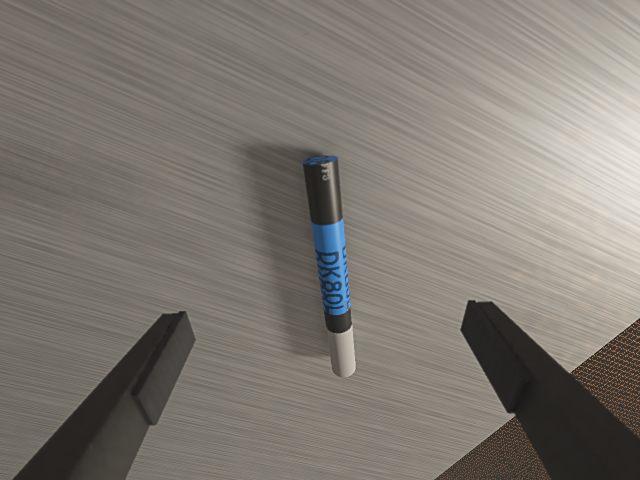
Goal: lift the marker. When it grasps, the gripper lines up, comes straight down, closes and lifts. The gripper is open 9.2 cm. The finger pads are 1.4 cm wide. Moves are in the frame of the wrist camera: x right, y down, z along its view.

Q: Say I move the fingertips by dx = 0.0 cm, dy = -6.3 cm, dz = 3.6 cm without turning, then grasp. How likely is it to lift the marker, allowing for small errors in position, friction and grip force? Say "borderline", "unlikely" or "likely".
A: likely
